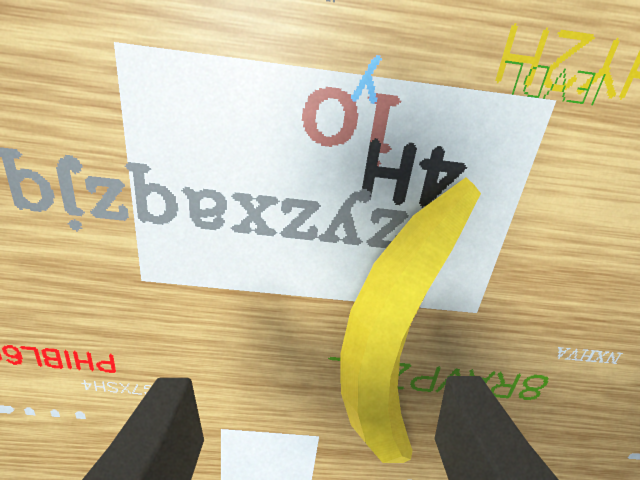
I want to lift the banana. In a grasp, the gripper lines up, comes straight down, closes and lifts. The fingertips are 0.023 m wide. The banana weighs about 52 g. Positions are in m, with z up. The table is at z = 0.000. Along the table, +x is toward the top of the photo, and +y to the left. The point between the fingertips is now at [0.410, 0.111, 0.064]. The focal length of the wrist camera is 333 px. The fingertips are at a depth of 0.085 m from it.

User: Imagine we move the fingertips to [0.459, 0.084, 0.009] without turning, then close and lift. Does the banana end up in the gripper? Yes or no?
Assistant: No

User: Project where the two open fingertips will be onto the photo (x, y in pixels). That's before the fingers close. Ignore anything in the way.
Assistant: [307, 172] and [485, 171]

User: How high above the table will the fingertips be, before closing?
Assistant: 0.009 m

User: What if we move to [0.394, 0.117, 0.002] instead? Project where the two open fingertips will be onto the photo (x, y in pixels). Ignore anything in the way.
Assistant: [235, 314] and [374, 313]
